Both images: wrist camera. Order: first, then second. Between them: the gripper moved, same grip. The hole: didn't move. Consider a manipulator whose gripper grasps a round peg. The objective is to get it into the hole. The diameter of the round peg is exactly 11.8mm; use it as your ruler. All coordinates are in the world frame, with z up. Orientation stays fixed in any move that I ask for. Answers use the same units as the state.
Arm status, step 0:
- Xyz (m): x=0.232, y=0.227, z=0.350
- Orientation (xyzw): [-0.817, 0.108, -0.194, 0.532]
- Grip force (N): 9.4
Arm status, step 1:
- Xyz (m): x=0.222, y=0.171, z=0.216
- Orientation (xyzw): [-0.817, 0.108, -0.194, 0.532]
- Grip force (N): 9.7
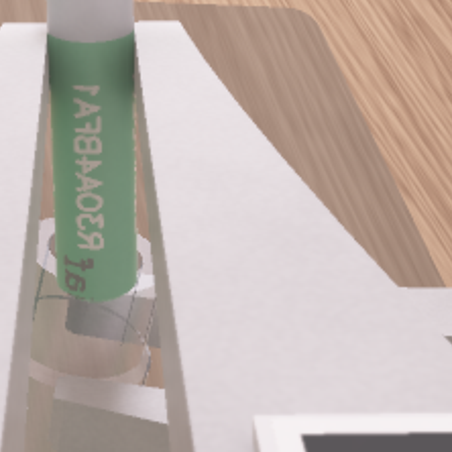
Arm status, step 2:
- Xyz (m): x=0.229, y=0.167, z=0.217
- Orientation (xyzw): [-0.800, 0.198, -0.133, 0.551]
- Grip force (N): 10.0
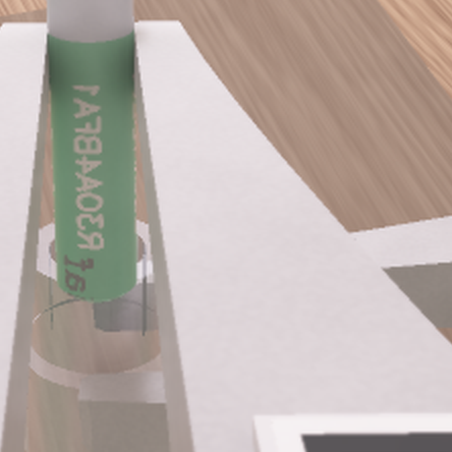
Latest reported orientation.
[-0.800, 0.198, -0.133, 0.551]

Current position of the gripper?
x=0.229, y=0.167, z=0.217

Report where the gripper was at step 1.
x=0.222, y=0.171, z=0.216
